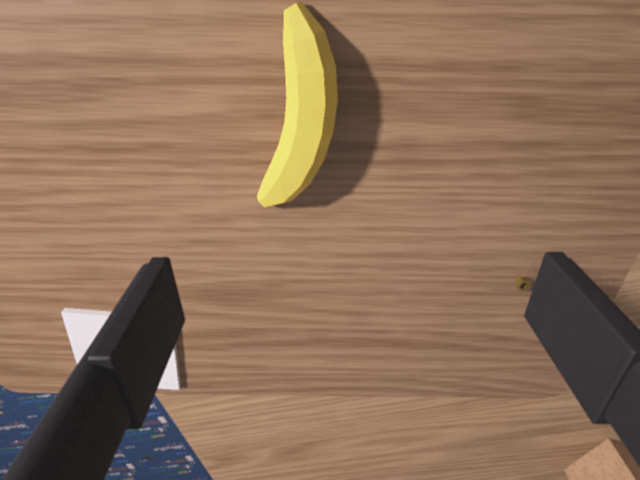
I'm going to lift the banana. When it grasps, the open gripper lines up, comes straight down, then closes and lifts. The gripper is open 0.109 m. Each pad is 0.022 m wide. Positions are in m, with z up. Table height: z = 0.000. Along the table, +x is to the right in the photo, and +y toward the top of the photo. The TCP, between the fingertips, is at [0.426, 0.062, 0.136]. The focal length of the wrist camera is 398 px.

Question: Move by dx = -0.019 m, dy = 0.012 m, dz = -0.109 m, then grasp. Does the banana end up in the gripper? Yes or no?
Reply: No
